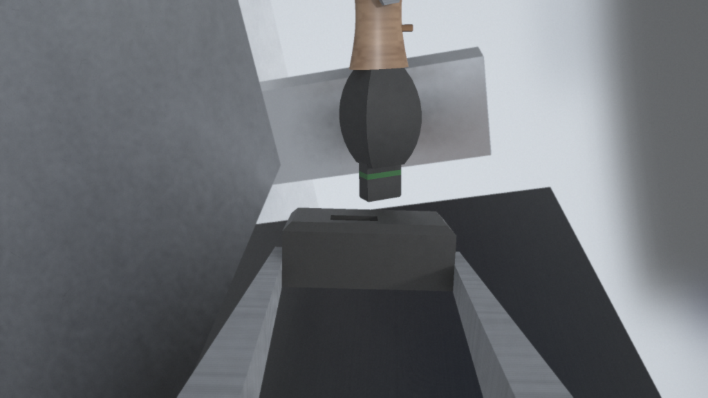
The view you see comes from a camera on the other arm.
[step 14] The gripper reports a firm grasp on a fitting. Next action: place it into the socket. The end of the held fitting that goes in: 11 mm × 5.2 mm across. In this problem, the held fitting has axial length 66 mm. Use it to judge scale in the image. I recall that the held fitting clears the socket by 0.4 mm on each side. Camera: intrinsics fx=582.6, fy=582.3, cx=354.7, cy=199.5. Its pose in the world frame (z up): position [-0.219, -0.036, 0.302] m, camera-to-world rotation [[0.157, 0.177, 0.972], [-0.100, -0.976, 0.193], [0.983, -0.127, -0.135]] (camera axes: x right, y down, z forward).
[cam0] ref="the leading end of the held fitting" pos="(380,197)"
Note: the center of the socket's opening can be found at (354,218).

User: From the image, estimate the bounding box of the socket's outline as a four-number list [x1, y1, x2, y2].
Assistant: [330, 214, 378, 221]

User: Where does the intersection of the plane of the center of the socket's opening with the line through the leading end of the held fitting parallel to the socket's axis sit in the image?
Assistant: (380,203)

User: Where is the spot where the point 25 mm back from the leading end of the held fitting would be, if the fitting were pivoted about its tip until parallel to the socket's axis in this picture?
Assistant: (383,110)

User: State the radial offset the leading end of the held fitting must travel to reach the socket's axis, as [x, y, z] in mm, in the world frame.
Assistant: [-21.9, -7.0, -4.9]

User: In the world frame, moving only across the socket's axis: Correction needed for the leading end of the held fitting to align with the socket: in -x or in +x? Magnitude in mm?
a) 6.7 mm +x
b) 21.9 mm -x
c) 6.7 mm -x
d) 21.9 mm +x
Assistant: b

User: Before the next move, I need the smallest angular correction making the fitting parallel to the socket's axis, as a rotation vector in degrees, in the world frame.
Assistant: [2, 2, -7]

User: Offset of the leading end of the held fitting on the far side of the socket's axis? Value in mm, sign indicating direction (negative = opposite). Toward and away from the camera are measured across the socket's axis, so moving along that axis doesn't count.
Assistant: 22.5

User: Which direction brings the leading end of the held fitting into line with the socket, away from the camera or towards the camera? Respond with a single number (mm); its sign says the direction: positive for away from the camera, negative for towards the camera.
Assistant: -22.5

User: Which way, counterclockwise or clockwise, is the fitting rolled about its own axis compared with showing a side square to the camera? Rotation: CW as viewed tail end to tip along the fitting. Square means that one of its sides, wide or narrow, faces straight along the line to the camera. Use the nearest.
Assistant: counterclockwise

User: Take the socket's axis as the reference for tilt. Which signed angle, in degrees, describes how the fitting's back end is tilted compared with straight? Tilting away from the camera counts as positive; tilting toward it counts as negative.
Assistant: -7°

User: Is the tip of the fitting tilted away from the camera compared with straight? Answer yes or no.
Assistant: yes

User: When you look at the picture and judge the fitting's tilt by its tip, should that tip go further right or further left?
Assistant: The tip should go further left.

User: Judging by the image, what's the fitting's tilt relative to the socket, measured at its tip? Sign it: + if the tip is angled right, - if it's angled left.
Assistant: 3°

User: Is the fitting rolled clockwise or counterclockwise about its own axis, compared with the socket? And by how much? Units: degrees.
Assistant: 26° counterclockwise

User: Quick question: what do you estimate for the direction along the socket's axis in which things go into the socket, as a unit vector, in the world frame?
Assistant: [0.34, -0.92, -0.18]
